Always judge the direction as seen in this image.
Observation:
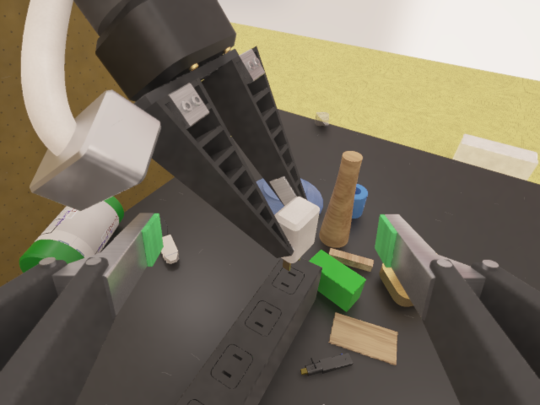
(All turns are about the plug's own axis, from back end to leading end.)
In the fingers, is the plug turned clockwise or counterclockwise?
Clockwise
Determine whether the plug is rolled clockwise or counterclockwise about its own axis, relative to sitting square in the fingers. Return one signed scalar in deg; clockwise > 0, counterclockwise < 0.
15
